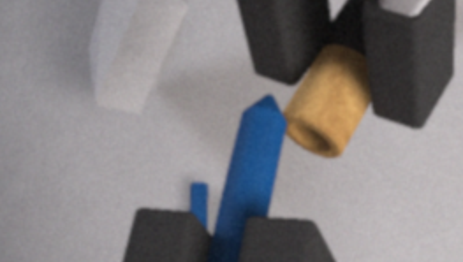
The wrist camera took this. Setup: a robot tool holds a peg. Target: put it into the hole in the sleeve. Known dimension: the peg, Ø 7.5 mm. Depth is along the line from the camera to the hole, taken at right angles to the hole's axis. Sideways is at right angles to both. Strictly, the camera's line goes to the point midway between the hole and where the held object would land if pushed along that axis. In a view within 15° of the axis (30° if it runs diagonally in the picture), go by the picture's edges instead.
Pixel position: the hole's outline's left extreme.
[289, 125]

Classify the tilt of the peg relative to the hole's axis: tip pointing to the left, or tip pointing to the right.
left

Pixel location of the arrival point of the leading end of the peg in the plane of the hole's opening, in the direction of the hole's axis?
[271, 95]

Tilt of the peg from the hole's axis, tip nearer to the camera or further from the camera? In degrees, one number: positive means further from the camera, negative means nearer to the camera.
11

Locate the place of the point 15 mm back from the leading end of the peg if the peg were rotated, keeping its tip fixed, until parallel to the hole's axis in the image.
[222, 173]

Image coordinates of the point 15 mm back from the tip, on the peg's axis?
[250, 179]

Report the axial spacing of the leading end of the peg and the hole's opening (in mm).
0.4

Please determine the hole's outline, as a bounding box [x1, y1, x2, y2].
[288, 123, 330, 152]

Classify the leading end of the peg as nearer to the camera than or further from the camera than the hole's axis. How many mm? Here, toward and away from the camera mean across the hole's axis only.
6.8 mm nearer

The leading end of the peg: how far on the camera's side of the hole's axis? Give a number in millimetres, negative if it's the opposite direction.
6.8

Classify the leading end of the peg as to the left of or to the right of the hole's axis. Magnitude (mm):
9.2 mm left

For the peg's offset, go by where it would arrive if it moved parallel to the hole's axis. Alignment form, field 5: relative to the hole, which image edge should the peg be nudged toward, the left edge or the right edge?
Right edge

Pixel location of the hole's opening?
[309, 138]
